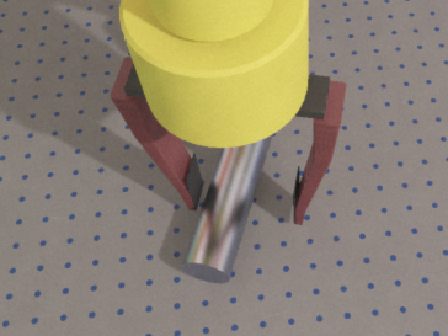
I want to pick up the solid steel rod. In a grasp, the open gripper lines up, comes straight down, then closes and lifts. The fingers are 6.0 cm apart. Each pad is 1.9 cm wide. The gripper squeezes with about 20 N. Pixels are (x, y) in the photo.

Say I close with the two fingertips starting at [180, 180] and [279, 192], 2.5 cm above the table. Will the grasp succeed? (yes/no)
no
